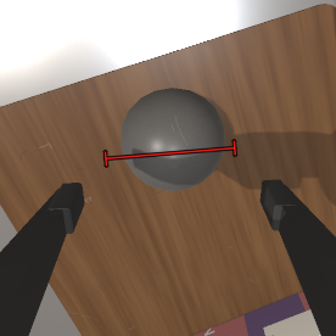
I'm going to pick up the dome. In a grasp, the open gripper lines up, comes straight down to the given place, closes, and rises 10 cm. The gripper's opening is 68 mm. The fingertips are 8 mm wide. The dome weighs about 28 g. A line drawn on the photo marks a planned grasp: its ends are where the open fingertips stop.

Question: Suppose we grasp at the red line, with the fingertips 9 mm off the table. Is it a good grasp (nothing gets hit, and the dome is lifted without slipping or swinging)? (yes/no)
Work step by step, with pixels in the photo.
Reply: Open fingertips: (105, 158) and (234, 148)
Way in: clear.
The fingers overlap it by 19 mm from their tips.
Width at the pads: 52 mm
Once gripped, the pads press on it about 20° from head-on.
Weight: about 28 g
Center of mass: (173, 146), 4 mm horizontally from the middle of where it's gripped
The pads can hold that.
Answer: yes
